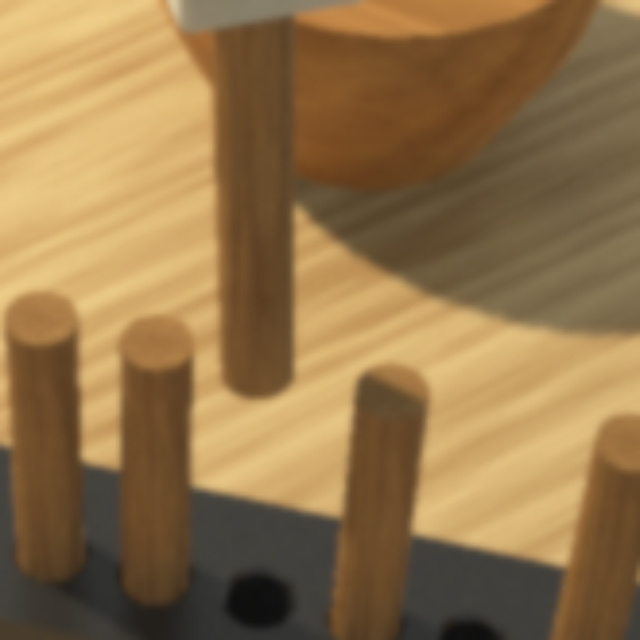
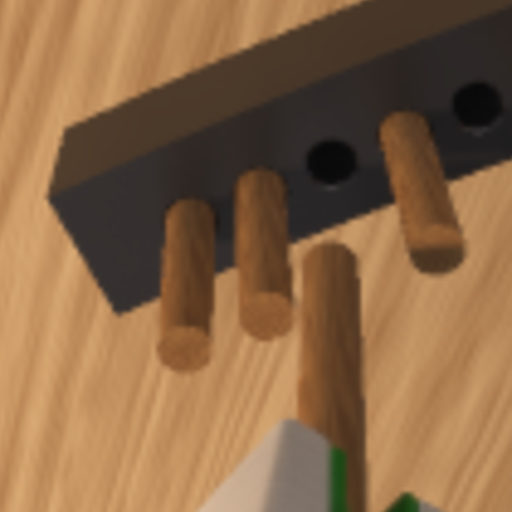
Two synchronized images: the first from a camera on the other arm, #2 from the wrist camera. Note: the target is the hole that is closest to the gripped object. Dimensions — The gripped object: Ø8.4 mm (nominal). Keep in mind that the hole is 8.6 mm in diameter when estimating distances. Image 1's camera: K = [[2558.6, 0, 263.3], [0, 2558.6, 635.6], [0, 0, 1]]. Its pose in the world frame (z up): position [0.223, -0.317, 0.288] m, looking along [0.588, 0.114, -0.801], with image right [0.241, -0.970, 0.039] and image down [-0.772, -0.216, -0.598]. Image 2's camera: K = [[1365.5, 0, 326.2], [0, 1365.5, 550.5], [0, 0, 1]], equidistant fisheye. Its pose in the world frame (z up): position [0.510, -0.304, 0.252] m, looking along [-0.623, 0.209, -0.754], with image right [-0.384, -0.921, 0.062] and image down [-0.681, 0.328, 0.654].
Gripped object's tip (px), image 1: (257, 373)
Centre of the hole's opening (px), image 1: (259, 598)
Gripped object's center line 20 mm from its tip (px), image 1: (255, 239)
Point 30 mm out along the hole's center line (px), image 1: (269, 438)
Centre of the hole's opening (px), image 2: (332, 163)
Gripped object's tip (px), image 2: (330, 266)
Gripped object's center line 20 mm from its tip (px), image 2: (330, 337)
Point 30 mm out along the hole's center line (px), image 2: (345, 245)
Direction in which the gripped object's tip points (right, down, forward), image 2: [0.00, -0.65, 0.76]
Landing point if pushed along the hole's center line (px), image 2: (316, 159)
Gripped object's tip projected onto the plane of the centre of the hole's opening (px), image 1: (246, 582)

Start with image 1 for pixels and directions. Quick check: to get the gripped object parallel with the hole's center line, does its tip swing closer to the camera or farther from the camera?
Farther

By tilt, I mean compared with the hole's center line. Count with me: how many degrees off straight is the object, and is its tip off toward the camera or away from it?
2.2 degrees, toward the camera.

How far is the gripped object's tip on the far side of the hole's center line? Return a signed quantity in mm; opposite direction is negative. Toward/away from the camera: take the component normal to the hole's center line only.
2

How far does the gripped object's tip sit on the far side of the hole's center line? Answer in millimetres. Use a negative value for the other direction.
2
